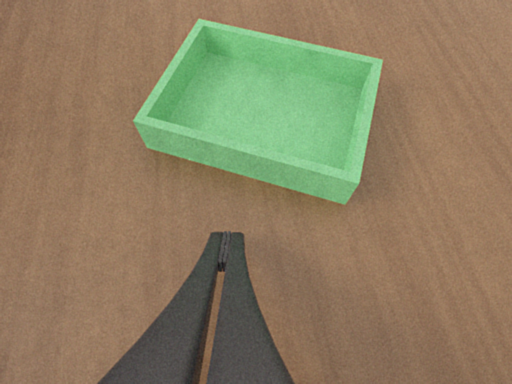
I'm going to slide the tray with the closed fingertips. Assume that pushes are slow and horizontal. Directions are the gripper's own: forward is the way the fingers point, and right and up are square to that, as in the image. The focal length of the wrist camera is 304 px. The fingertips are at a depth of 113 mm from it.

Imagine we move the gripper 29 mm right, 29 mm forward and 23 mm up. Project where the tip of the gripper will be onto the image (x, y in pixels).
(301, 154)

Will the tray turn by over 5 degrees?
Yes

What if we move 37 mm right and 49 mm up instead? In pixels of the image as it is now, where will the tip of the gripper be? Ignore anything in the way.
(345, 101)

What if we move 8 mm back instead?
(225, 247)

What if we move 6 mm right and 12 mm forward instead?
(243, 219)

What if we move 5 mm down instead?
(227, 247)
